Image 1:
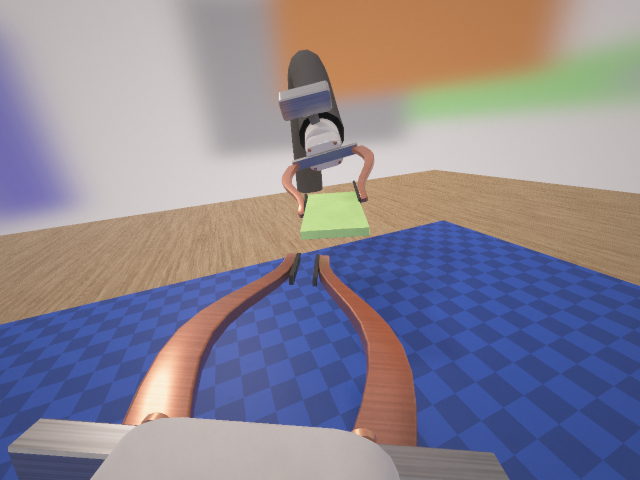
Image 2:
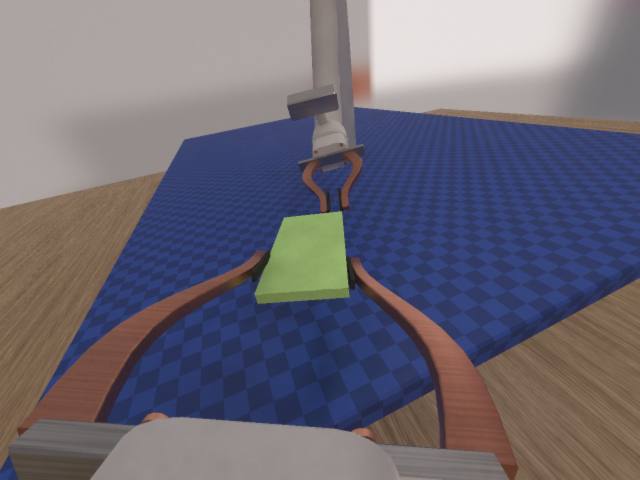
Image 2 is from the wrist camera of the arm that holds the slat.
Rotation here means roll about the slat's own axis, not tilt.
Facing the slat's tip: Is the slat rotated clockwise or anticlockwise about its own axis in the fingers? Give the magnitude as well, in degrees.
Clockwise, 11 degrees
